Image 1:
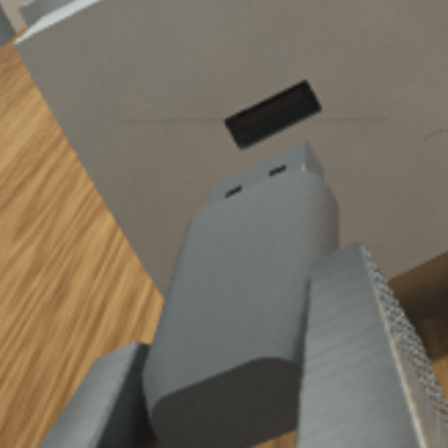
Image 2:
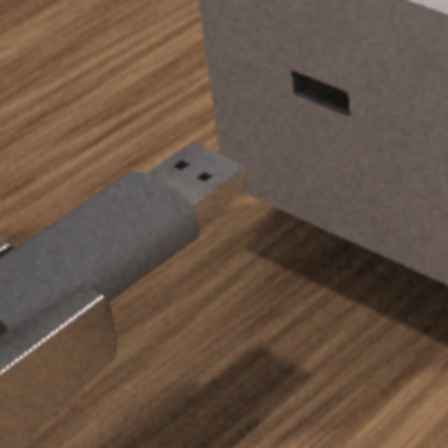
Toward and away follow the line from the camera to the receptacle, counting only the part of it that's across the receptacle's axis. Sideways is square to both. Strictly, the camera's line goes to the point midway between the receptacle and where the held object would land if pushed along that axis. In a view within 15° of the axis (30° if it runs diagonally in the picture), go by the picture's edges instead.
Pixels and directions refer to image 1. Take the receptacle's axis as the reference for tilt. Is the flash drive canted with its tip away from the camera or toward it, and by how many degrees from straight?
Tip toward the camera, 3°

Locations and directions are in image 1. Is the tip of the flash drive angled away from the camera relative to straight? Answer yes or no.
no
